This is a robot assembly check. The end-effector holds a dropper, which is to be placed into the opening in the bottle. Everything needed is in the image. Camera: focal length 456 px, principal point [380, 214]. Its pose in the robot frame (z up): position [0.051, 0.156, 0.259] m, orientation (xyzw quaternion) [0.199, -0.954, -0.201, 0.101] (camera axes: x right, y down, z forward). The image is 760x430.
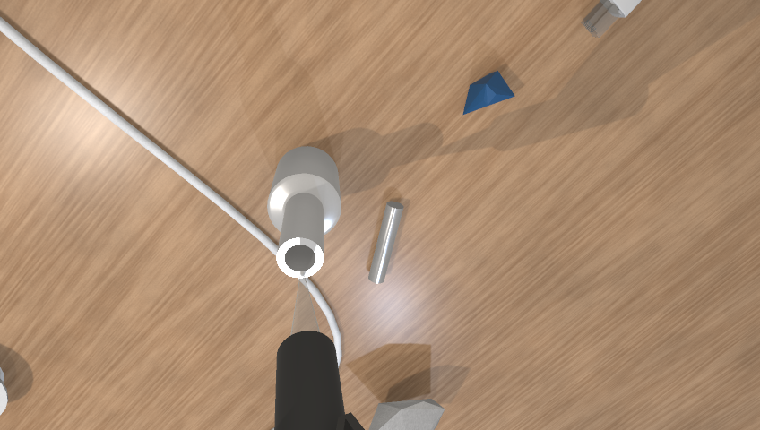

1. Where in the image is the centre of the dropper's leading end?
[302, 277]

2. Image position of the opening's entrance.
[300, 258]

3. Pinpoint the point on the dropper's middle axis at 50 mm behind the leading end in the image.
[307, 360]

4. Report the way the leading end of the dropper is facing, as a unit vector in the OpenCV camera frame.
[-0.18, -0.40, 0.90]

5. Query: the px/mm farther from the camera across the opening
2.1

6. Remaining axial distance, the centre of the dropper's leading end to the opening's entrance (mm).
2 mm

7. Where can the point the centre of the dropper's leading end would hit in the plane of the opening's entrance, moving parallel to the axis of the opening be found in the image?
[302, 275]

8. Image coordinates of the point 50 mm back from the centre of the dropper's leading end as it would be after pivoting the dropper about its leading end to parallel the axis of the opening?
[295, 365]

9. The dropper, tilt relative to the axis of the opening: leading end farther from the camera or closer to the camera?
Farther

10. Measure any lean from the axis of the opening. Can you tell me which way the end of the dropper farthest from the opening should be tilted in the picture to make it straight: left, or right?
Left

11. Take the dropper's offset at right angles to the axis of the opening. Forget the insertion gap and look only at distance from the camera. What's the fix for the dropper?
Move it toward the camera.

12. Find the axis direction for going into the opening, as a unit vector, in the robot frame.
[0.00, 0.00, -1.00]

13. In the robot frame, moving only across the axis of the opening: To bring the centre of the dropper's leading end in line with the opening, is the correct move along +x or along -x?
+x

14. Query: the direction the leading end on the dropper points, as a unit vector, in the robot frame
[0.05, 0.05, -1.00]

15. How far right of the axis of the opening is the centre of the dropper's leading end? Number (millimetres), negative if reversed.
1

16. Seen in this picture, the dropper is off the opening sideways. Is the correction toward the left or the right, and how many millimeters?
Toward the left, 1 mm

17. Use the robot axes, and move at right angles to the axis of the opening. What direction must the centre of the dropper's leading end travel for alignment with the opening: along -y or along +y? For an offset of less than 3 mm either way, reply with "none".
-y

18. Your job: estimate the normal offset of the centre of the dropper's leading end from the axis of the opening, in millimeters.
8 mm
